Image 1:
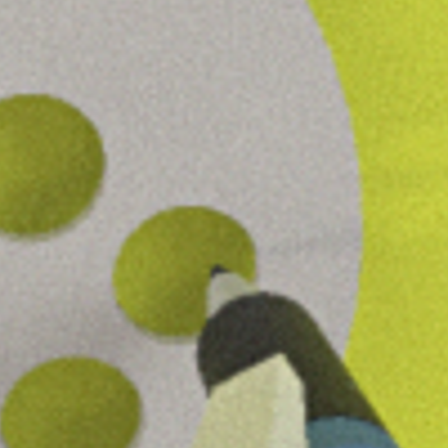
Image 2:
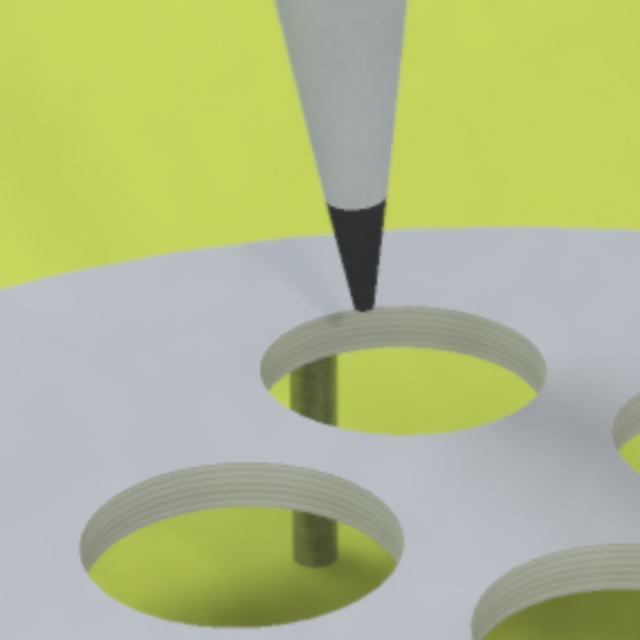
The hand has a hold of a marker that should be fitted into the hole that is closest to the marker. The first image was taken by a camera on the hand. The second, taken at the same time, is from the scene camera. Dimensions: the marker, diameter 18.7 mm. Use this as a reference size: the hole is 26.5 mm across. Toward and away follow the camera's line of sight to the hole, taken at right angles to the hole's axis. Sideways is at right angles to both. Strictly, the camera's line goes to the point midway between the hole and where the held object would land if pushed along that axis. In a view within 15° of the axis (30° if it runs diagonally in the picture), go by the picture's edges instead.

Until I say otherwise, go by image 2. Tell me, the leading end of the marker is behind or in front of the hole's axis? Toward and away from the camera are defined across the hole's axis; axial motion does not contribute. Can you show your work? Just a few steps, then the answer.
Image 2: leading end at [364, 306], hole at [403, 367]
Image 1: leading end at [216, 270], hole at [187, 276]
Let g be the gap along the axis, d the offset away from image 2's camera, and s the offset to the right in image 2
s ≈ -3.7 mm
In image 2 it looks 5.5 mm out along the axis: 0.9 g + 0.44 d = 5.5
In image 1 it looks 5.0 mm across the axis (right is positive): 0.78 d - 0.62 s = 5.0
Solving: g = 4.4 mm, d = 3.5 mm
Answer: Behind
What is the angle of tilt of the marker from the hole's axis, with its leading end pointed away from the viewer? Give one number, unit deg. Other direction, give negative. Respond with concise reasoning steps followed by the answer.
Leading end at [364, 306]
20 mm back along its center line: [348, 100]
If it were straight, that would be at [364, 94]
The difference has a component of 5.3 px toward the viewer
At about 4.11 px/mm, that's 5.3 / 4.11 = 1.3 mm
Its back end leans asin(1.3 / 20) = 4° that way, so its leading end points away from the viewer
Answer: 4
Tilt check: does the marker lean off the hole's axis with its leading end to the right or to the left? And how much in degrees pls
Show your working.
Leading end at [364, 306]
20 mm back along its center line: [348, 100]
If it were straight, that would be at [364, 94]
The difference has a component of 15.7 px to the left
At about 11.49 px/mm, that's 15.7 / 11.49 = 1.4 mm
Its back end leans asin(1.4 / 20) = 4° that way, so its leading end points to the right
Answer: 4° right
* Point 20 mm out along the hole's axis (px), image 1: [207, 319]
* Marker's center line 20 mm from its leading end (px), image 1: [234, 304]
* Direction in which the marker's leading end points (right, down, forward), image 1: [-0.17, -0.19, 0.97]
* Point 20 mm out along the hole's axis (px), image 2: [406, 157]
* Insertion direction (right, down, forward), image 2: [0.00, 0.80, 0.60]
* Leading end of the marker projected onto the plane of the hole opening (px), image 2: [363, 350]
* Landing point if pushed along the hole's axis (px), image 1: [211, 261]
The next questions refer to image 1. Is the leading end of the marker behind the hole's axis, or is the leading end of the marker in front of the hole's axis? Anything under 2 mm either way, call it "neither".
neither
